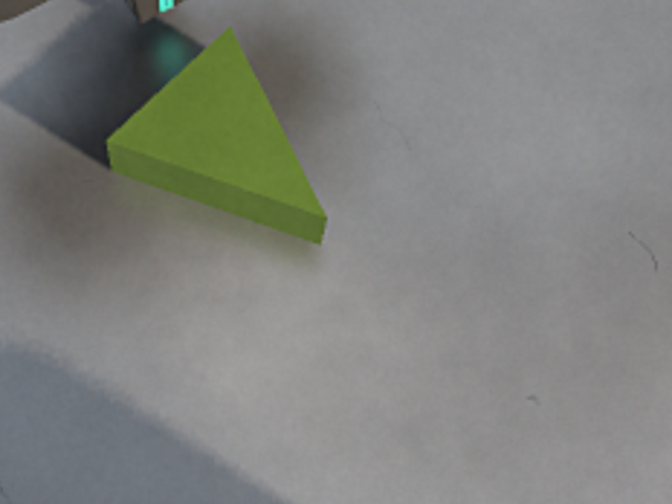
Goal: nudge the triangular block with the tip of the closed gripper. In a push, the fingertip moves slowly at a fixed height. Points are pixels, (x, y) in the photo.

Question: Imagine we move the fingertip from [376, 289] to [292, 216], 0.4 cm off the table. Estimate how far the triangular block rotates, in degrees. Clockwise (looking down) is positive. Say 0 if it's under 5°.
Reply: 0
